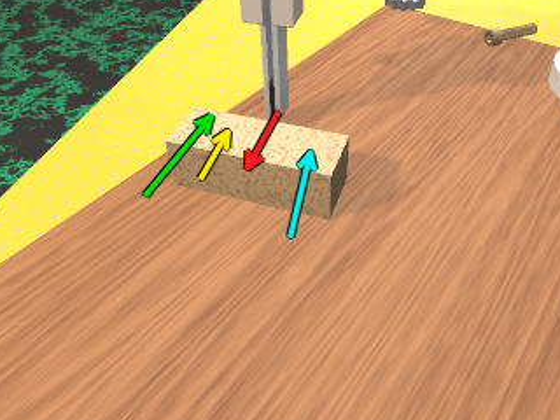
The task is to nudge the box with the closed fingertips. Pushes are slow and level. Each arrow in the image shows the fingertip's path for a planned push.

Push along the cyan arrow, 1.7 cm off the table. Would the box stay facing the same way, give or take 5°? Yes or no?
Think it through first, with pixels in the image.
The push goes from [290, 235] to [310, 153].
In the image, it goes mostly up.
The center of mass is at [259, 160].
The push's line passes right of the center of mass.
Pushing up, right of the center of mass, turns it counterclockwise.
Answer: No
